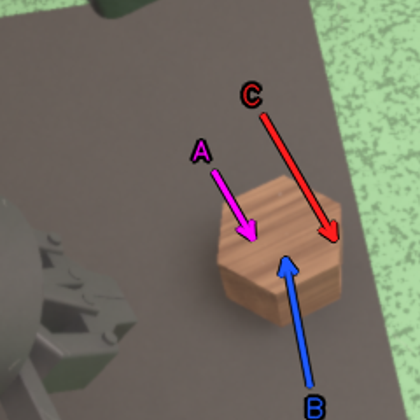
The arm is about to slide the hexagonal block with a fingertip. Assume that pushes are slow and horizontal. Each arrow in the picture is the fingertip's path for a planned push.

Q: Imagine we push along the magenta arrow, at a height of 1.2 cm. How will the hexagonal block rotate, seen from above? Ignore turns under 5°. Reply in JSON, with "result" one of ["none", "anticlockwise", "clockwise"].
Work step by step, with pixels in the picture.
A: The push goes from [214, 172] to [252, 237].
In the picture, it goes mostly down.
The center of mass is at [282, 251]. Projected to the push's height, it's at [283, 256].
The push's line passes left of the center of mass.
Pushing down, left of the center of mass, turns it counterclockwise.
Answer: {"result": "anticlockwise"}
